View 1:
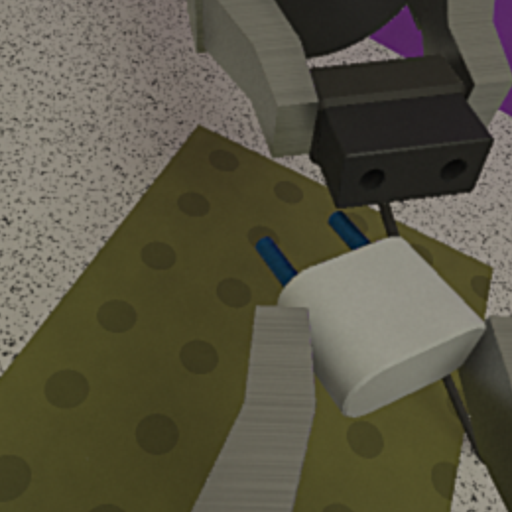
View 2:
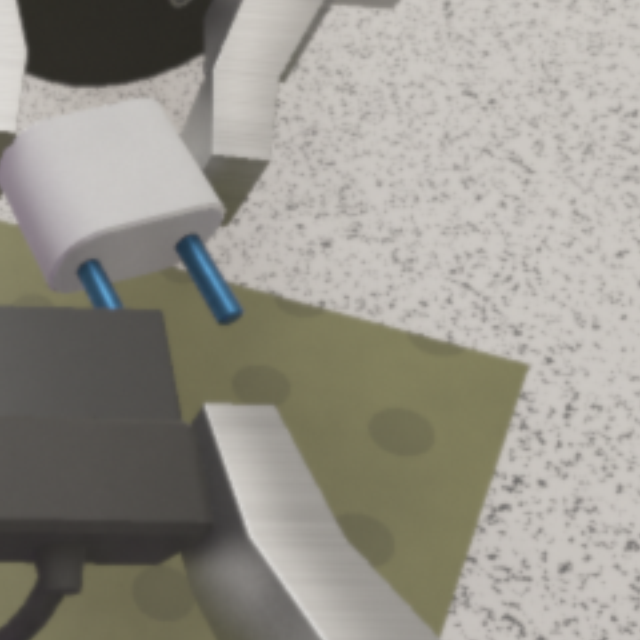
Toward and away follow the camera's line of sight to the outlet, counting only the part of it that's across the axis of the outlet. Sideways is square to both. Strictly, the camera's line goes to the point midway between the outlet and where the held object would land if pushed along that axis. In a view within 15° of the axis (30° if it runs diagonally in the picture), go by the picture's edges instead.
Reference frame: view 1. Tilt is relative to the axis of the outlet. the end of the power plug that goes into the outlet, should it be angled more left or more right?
right
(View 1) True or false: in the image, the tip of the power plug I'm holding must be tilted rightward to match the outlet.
True
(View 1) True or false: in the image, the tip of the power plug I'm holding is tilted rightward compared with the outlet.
False
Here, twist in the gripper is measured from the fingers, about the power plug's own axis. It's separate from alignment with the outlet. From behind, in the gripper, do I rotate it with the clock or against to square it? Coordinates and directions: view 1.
with
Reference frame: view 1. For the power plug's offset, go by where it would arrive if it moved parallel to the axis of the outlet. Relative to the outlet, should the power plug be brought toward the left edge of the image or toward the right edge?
It should be brought toward the right edge.
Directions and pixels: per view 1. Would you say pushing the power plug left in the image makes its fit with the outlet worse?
Yes
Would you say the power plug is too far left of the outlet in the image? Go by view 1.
Yes
